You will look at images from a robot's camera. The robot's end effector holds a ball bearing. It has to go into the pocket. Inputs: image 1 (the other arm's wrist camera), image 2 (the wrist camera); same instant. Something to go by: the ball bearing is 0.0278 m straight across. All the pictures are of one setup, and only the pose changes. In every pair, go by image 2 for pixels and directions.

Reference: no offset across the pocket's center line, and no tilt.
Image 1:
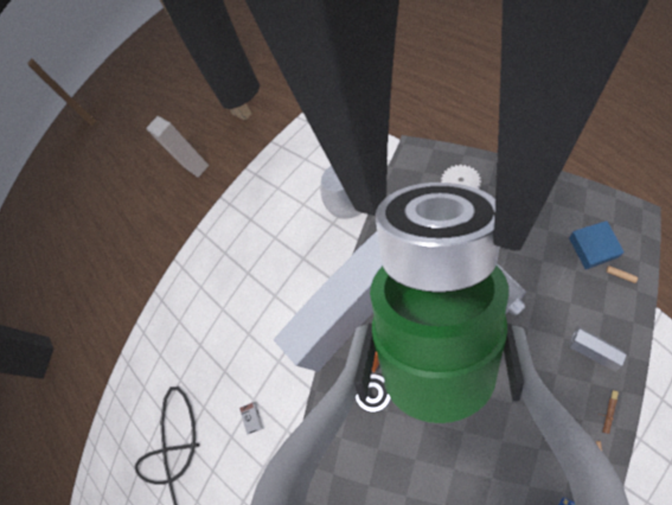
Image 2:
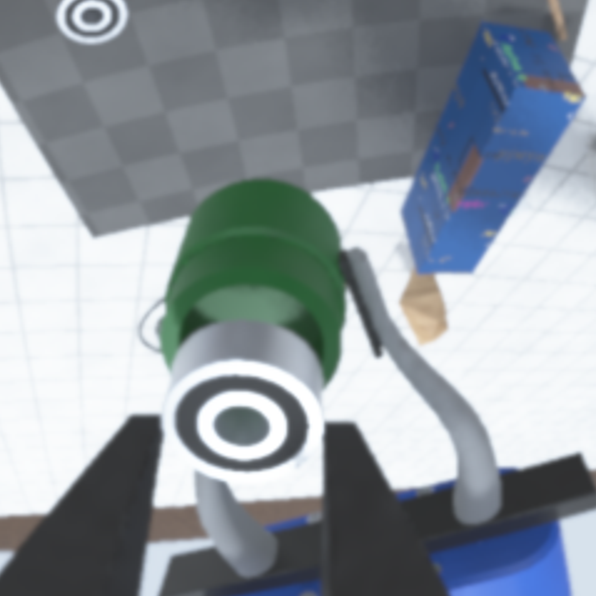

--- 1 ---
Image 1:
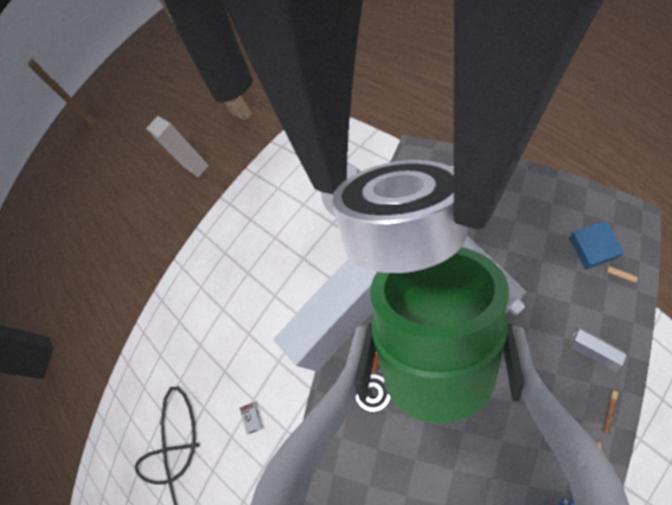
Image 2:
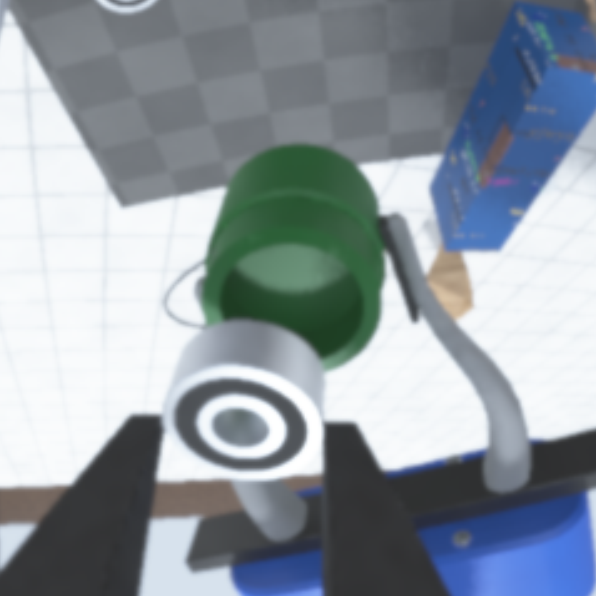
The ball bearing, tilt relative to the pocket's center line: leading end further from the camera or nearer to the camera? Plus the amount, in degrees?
Nearer, 2°
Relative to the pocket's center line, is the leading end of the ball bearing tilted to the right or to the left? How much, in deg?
Right, 2°
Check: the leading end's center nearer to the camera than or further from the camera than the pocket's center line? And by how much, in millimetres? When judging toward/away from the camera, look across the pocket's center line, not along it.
Further, 5 mm
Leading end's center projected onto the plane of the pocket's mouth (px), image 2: (259, 325)
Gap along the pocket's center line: 17 mm

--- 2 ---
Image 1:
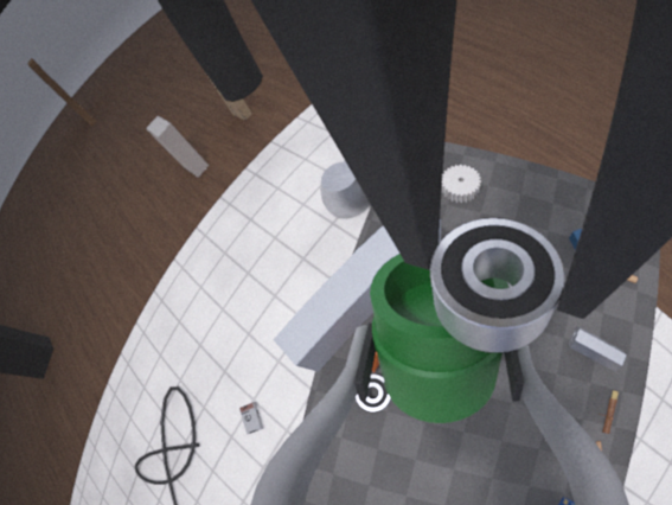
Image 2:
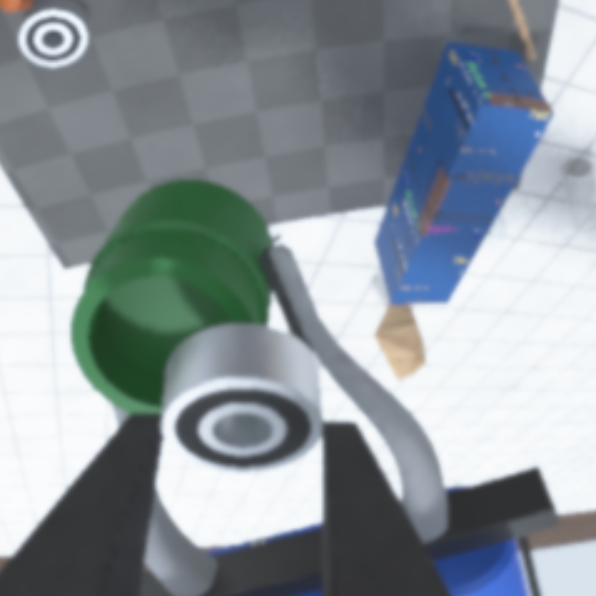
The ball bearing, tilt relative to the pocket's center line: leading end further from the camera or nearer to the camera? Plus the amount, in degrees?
Nearer, 14°
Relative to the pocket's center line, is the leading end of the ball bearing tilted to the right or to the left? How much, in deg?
Left, 7°
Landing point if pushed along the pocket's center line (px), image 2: (244, 363)
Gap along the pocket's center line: 5 mm
